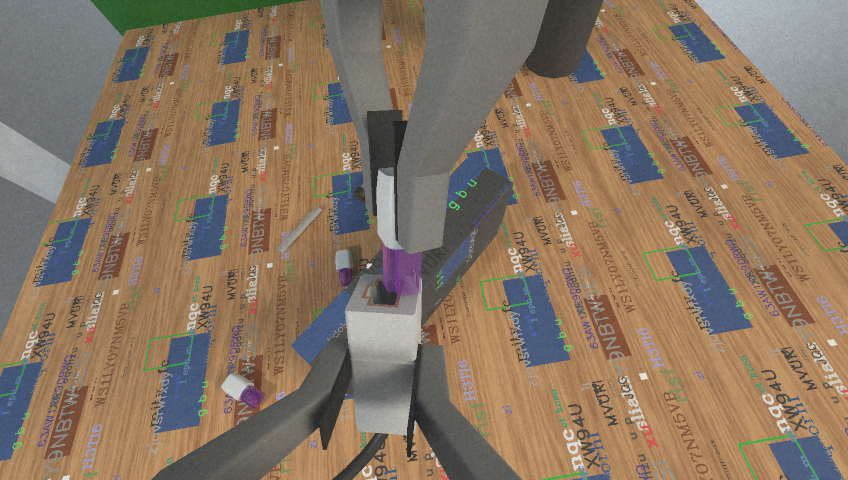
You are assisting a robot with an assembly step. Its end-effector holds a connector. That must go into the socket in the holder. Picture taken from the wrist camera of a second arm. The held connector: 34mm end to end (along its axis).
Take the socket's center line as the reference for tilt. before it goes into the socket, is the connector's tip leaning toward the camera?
yes

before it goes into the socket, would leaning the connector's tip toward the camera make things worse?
yes

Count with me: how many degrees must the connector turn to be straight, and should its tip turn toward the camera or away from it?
4 degrees, away from the camera.

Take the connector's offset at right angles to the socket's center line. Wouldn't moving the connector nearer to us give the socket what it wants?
Yes

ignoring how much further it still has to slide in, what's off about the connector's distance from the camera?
it's too far

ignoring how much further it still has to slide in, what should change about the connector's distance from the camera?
make it closer

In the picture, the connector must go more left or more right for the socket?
More left

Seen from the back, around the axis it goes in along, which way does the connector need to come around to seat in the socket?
Clockwise

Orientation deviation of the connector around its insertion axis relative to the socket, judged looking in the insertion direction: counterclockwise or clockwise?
counterclockwise
